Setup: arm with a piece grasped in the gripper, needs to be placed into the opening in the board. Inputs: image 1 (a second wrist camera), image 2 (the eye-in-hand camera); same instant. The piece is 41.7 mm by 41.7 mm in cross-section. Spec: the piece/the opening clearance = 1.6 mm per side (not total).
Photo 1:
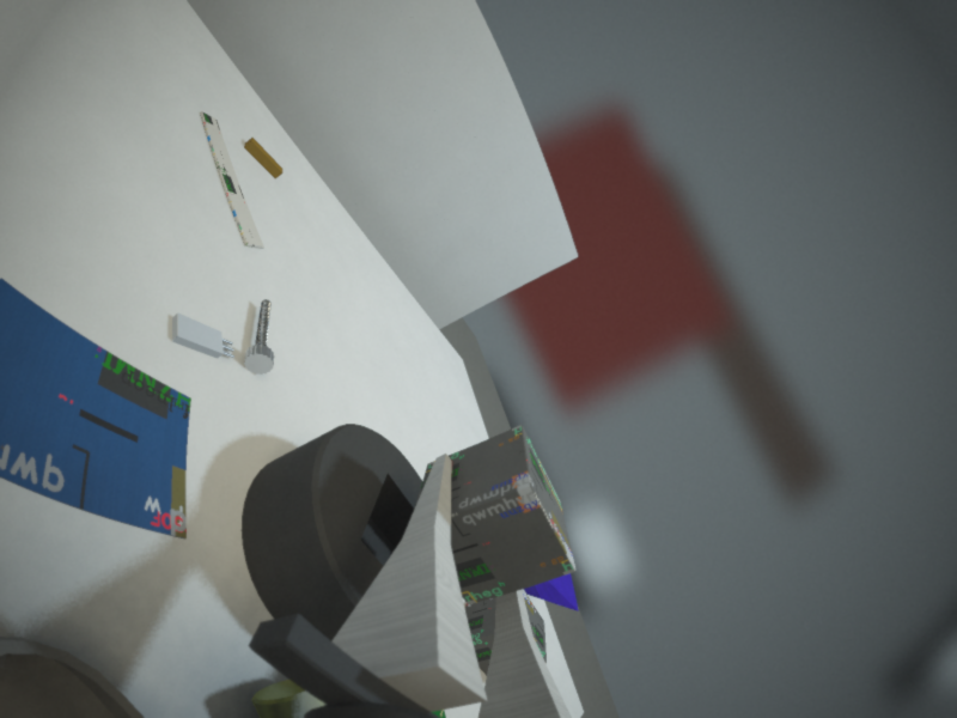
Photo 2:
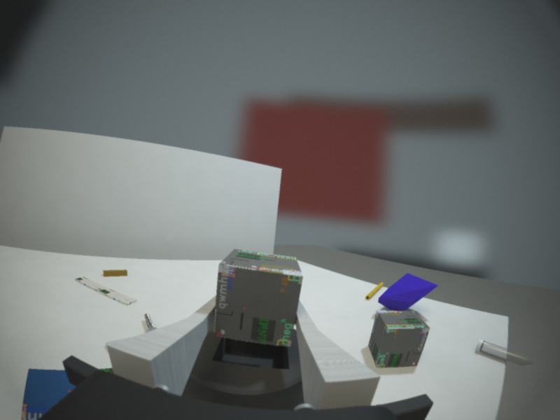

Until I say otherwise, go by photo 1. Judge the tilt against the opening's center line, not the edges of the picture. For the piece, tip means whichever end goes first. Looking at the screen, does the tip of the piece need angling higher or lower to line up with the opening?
Lower
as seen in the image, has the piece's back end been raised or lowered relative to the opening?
it's been lowered.
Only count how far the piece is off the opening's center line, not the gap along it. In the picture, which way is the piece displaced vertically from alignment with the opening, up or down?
Down
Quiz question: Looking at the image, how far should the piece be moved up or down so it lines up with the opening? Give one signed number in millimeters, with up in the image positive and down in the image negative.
+1.7 mm
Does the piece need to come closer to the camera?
No.
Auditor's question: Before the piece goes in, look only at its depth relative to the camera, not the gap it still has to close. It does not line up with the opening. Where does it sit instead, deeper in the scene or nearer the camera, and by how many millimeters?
Nearer the camera, 2.5 mm
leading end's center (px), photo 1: [445, 532]
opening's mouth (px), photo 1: [407, 542]
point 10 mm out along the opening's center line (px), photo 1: [427, 534]
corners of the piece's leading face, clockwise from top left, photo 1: [426, 463], [472, 534], [467, 604], [407, 529]
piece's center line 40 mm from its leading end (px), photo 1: [543, 497]
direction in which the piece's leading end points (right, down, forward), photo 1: [-0.90, 0.41, 0.15]
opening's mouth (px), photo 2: [253, 346]
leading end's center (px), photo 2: [254, 324]
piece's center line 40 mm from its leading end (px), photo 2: [262, 264]
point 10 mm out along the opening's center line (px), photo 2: [254, 333]
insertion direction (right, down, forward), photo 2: [-0.10, 0.99, -0.01]
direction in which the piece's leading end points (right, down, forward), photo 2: [-0.14, 0.99, 0.01]
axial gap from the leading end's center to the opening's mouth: 18.6 mm
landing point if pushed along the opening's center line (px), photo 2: [253, 348]
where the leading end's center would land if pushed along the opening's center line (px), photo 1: [406, 547]
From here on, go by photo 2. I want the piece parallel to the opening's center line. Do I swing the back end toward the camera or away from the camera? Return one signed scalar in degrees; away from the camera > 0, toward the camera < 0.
+1
